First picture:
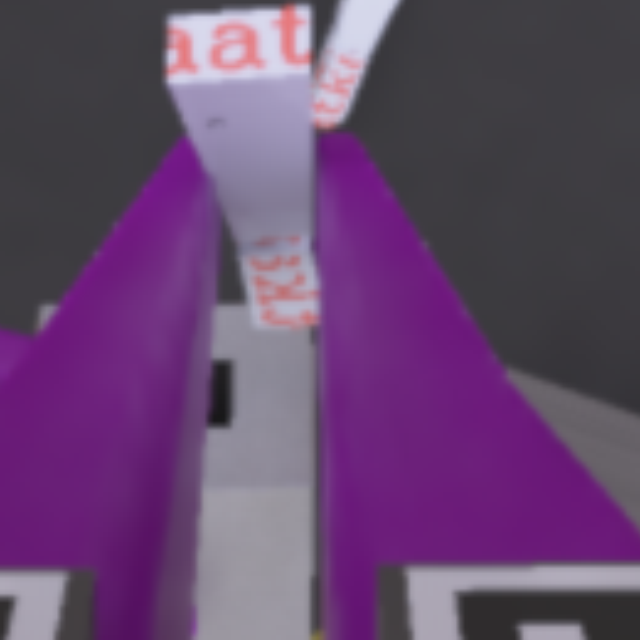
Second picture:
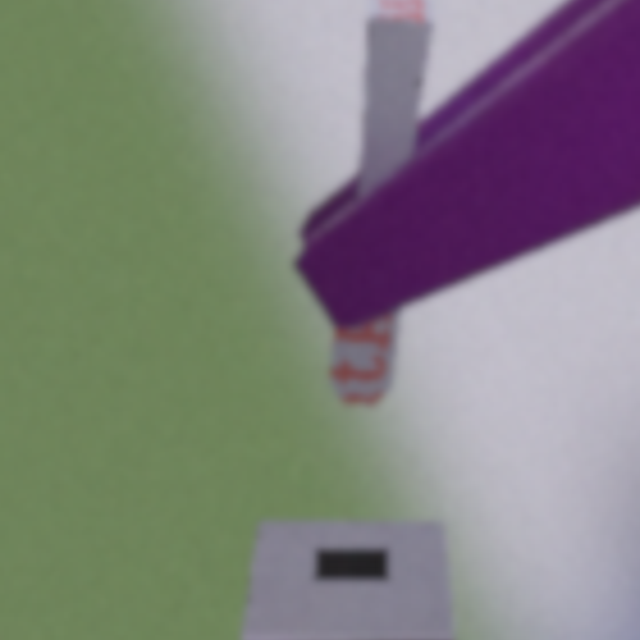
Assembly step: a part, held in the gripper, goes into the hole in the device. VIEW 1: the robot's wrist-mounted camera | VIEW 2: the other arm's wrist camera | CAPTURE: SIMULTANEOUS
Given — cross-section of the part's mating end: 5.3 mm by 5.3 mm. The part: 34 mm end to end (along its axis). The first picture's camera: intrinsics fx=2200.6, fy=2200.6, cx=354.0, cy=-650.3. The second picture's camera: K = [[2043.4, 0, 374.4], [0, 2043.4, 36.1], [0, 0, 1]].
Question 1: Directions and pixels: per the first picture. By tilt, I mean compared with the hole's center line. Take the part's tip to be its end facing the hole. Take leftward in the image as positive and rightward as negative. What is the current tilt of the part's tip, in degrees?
-6.4°
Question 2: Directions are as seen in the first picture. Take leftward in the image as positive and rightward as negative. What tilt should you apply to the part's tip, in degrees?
6.4°
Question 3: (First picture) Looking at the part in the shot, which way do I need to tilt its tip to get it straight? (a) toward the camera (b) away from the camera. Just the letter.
a
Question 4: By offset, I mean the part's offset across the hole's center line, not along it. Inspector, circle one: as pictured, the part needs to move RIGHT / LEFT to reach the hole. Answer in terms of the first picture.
Left
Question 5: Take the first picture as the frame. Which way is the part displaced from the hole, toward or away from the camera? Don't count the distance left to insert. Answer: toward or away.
toward
